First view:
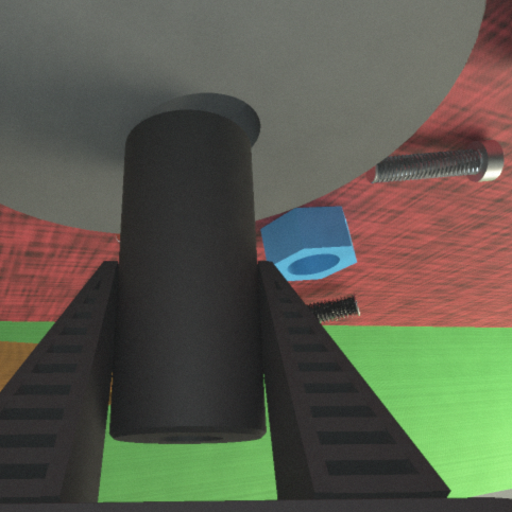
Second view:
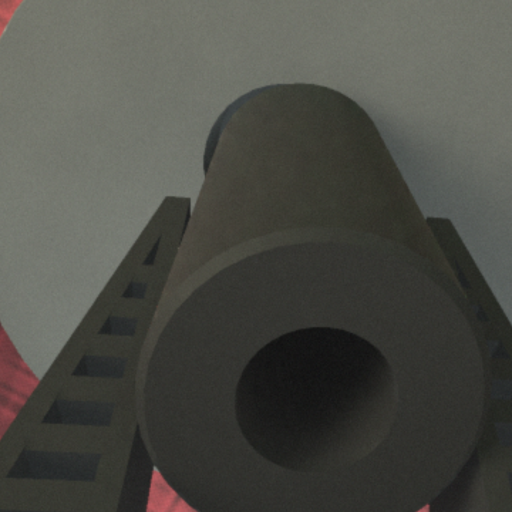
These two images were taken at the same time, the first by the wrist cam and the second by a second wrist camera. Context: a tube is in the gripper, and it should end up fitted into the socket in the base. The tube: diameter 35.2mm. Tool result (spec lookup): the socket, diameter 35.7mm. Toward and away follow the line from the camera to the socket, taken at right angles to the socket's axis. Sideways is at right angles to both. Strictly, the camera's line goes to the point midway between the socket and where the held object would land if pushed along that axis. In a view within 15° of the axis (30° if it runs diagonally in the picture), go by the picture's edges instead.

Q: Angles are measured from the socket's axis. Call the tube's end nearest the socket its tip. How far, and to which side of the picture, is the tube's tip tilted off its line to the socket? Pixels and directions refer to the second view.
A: 6° to the left

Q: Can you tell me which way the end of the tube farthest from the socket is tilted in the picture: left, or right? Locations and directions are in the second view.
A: Right

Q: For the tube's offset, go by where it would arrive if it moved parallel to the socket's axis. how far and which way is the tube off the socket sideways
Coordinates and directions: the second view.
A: 2.7 mm right

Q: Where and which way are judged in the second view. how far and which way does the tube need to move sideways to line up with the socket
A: 2.7 mm left

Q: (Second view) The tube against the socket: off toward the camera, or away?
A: toward the camera

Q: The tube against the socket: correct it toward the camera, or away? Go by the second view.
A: away

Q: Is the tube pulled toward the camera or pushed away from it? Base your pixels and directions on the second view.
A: pulled
